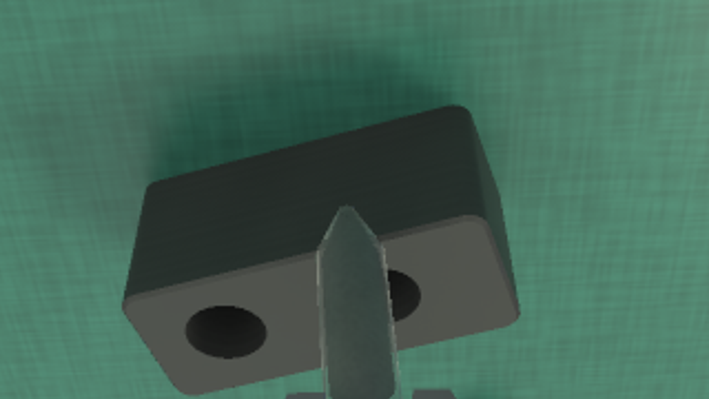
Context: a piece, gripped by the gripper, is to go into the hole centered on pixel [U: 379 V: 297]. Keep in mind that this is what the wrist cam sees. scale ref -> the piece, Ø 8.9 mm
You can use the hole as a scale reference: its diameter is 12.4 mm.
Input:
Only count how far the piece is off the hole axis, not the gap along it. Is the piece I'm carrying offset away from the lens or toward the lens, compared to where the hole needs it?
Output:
It's offset toward the lens.

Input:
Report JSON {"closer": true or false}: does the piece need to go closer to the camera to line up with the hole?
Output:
{"closer": false}

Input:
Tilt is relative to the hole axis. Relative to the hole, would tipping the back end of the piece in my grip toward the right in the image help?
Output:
No

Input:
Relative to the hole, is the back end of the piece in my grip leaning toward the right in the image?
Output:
Yes

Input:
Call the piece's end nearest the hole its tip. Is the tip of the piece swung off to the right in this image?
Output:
No.

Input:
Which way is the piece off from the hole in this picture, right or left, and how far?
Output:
Left, 4.3 mm

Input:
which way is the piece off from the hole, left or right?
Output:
left
